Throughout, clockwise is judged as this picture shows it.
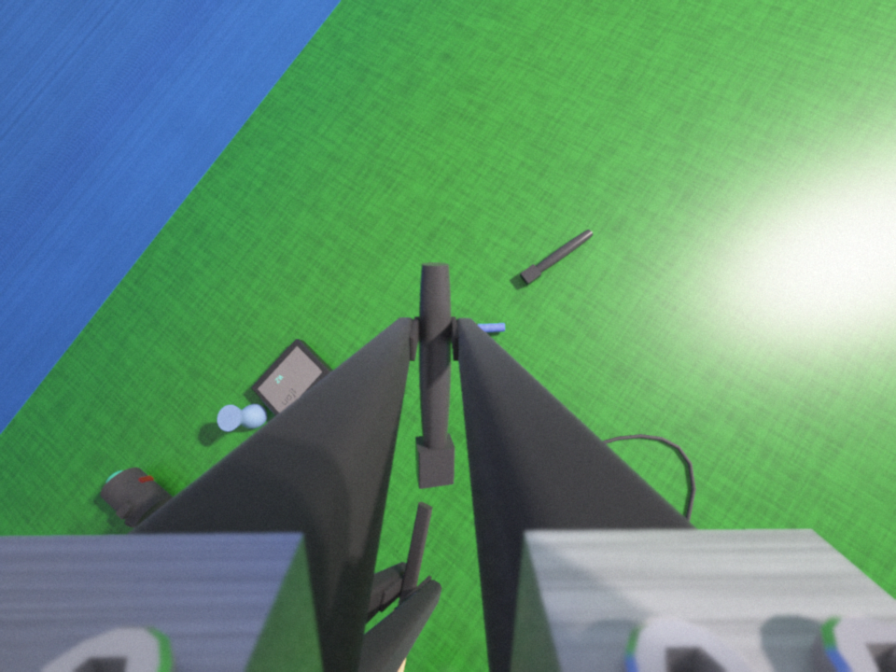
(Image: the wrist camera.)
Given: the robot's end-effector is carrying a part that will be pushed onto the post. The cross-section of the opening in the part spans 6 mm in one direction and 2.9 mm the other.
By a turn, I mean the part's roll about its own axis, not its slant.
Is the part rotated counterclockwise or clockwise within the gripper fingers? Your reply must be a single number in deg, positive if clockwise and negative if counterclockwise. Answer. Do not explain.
-11
